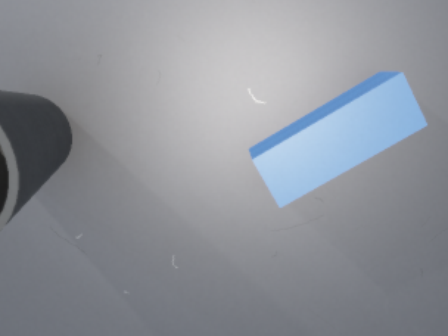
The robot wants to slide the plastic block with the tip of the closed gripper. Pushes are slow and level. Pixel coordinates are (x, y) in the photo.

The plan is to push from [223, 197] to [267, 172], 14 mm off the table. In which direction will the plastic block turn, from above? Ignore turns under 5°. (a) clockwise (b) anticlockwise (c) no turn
c
